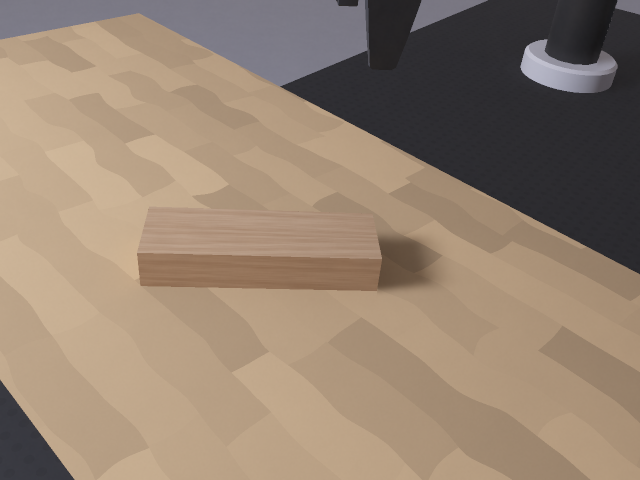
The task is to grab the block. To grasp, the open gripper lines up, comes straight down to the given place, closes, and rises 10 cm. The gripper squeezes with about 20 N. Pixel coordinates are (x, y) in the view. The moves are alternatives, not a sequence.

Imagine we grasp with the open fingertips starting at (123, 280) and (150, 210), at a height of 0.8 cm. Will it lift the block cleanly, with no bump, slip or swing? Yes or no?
No

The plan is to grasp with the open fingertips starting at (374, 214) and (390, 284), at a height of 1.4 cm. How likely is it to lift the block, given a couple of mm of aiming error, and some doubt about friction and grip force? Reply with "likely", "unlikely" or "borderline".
borderline

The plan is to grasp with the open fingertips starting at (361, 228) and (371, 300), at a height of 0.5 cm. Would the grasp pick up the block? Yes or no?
Yes

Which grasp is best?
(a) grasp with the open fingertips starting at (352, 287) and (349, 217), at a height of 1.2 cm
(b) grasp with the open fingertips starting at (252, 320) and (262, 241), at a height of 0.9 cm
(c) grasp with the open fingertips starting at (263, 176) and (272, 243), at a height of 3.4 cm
(a)

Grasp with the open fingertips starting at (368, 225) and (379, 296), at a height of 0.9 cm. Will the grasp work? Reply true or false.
true

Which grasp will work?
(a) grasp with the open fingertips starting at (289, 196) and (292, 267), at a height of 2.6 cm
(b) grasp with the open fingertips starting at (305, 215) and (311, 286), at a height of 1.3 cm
(b)

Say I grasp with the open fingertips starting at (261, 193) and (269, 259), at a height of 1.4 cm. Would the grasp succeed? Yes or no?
No
